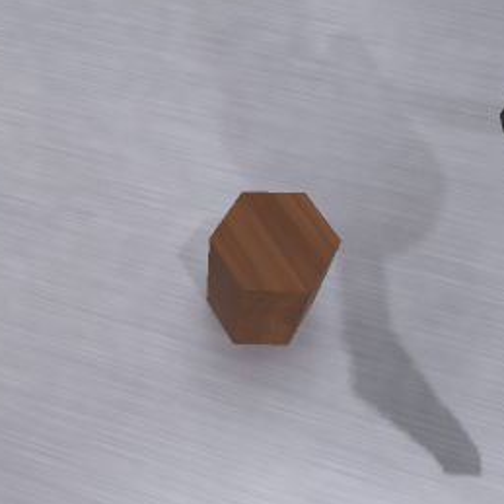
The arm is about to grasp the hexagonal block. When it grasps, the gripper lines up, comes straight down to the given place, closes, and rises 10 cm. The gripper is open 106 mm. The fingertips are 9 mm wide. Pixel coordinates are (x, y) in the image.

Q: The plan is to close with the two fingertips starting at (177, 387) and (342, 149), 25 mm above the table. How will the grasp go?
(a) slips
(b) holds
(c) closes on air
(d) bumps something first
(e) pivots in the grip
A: b
